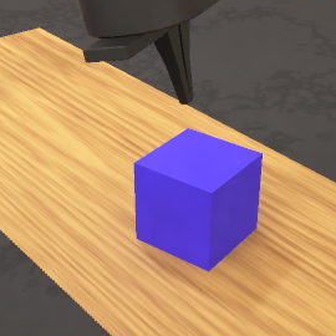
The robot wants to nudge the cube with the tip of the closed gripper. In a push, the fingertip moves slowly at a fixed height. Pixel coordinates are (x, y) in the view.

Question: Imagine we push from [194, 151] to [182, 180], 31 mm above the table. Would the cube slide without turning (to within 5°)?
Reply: No.
